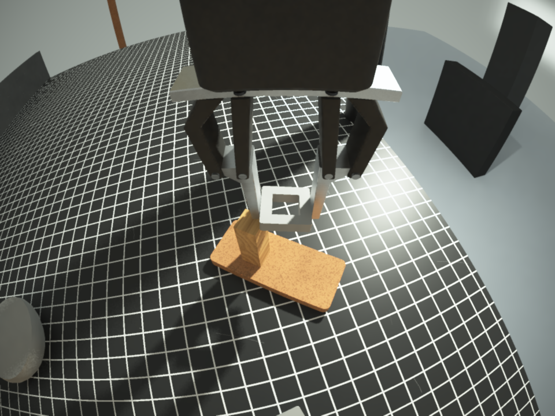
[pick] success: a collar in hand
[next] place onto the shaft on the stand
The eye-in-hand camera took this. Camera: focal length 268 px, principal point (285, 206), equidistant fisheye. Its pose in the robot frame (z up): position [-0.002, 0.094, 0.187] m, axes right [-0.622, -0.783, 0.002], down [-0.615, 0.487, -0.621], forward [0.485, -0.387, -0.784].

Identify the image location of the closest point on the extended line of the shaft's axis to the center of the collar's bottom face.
(249, 218)
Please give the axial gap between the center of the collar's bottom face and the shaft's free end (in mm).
4 mm
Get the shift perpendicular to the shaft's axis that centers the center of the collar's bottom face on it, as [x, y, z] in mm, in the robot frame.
[11.5, 23.6, 0.0]
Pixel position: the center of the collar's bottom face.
(285, 212)
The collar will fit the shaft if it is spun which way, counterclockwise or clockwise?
clockwise
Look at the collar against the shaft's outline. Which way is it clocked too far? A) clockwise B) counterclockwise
B
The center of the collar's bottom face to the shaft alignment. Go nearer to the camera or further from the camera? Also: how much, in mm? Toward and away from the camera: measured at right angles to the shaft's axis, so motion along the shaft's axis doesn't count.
Nearer, 3 mm
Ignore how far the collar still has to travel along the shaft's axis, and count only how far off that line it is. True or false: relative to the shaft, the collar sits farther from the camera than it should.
True
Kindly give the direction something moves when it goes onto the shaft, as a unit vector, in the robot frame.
[0.00, 0.00, -1.00]
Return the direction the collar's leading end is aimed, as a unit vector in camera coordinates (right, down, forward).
[-0.06, 0.67, 0.74]
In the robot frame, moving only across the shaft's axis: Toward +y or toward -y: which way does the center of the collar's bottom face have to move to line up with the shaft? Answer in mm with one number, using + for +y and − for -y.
+24
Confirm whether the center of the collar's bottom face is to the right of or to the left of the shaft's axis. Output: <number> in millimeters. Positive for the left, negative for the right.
-26
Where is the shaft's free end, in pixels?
(250, 221)
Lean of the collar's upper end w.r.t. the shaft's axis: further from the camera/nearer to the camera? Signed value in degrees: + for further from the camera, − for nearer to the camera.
+3
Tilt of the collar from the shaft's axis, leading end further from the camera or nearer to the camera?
Nearer
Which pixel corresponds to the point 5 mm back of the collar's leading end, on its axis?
(285, 207)
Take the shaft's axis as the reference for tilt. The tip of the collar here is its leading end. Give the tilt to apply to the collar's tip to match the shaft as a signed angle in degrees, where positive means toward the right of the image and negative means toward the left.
+4°
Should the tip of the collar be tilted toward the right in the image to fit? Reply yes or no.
yes
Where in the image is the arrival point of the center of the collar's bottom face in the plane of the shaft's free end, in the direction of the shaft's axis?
(285, 215)
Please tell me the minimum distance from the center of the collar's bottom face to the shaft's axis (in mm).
26 mm
